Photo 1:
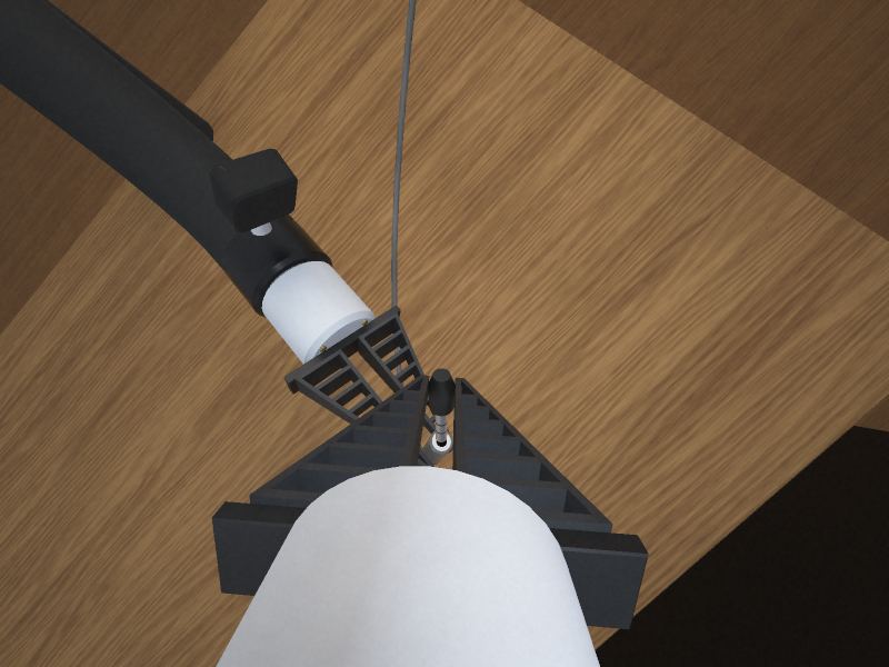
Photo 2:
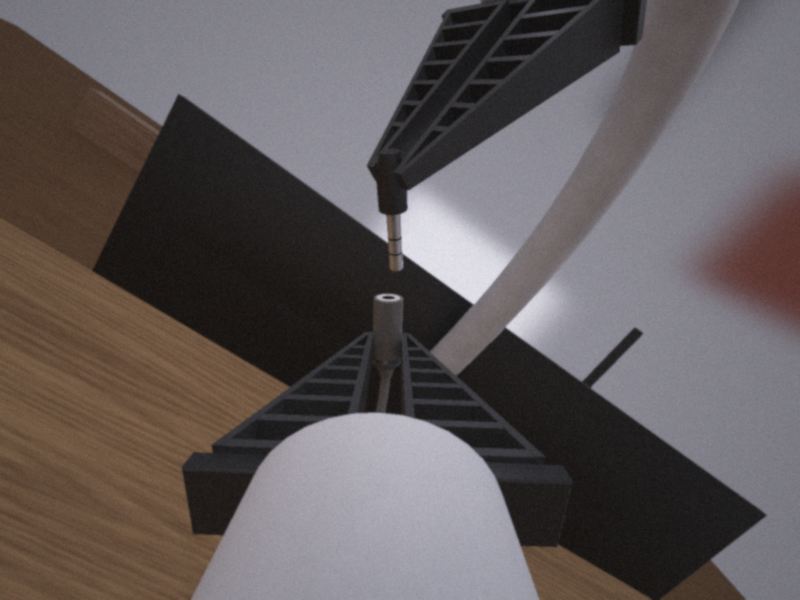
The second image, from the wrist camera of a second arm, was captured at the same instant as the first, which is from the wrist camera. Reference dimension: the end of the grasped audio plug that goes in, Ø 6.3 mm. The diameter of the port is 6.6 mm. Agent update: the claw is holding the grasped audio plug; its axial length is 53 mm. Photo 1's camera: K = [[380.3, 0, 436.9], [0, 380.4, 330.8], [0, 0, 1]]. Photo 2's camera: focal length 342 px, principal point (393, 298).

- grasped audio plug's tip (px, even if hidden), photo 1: (441, 438)
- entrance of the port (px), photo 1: (441, 441)
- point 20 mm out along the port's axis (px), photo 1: (448, 432)
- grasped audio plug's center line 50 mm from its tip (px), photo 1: (441, 379)
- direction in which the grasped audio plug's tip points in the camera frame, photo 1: [0.00, 0.74, 0.68]
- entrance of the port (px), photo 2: (388, 297)
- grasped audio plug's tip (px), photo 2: (396, 269)
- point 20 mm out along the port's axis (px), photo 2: (389, 257)
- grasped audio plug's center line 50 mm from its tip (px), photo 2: (390, 160)
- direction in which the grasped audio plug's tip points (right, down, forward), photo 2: [0.05, 0.80, 0.60]
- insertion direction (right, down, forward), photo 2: [-0.04, 0.96, 0.29]
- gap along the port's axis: 15 mm
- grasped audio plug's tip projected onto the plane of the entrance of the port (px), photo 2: (395, 298)
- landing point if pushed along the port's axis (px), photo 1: (436, 444)

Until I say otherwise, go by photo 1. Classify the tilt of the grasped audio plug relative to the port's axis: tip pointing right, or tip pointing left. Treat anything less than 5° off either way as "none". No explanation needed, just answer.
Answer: right

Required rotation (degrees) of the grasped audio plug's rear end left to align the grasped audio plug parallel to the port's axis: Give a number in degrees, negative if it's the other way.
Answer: -10

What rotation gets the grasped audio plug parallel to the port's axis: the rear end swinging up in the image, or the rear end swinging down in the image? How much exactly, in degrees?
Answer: down, 18°

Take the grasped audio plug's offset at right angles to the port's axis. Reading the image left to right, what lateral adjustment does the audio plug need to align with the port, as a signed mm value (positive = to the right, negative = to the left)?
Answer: +3 mm

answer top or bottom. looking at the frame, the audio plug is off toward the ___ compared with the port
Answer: bottom

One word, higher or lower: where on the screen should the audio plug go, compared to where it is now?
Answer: higher

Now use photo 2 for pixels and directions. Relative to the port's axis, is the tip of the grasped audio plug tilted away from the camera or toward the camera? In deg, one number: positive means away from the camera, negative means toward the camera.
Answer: 20

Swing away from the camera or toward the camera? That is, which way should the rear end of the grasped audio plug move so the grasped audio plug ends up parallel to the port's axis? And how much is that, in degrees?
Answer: away, 20°

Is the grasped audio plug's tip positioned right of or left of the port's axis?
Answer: right

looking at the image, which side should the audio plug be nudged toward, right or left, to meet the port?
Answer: left
